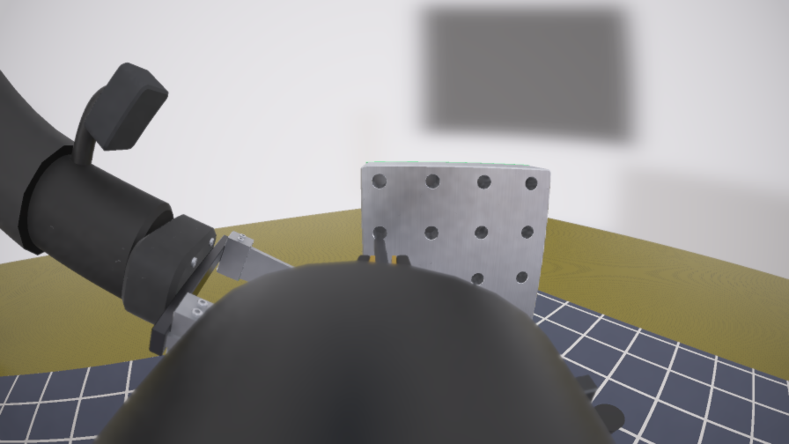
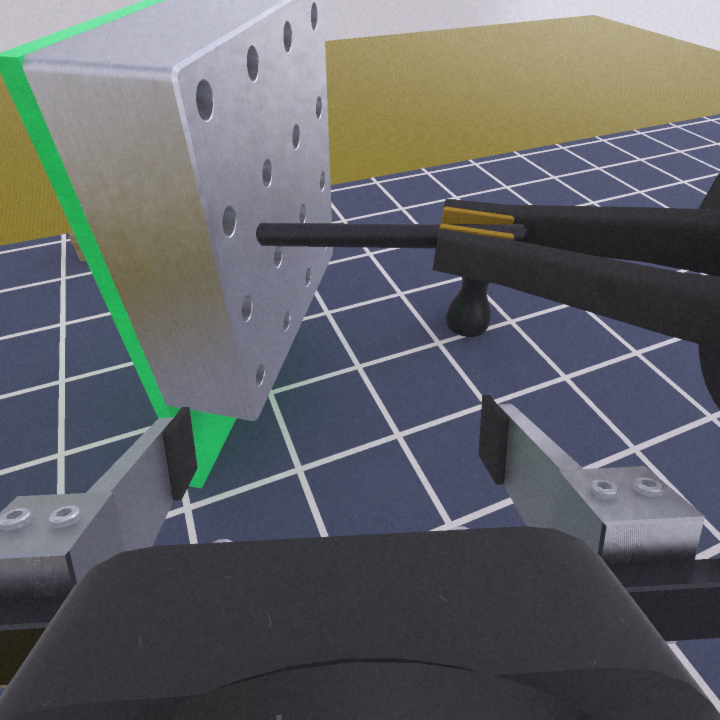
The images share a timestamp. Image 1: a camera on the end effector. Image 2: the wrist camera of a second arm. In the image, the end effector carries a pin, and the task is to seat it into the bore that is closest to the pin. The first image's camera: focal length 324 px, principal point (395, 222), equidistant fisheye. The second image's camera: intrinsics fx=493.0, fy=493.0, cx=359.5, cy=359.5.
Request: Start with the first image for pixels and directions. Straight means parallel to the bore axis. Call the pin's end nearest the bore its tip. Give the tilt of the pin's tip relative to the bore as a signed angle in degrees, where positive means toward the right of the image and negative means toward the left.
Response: -3°

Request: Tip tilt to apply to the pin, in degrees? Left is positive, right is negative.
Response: -3°

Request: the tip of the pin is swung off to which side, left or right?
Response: left

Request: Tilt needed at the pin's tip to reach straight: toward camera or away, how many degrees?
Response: Toward, 5°

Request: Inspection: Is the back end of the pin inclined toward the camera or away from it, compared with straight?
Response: The back end is inclined 5° toward the camera.

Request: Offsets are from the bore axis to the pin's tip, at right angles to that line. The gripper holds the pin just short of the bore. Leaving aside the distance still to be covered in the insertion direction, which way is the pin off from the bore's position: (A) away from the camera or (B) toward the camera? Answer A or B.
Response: A

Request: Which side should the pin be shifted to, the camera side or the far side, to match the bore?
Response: The camera side, 3.2 mm.
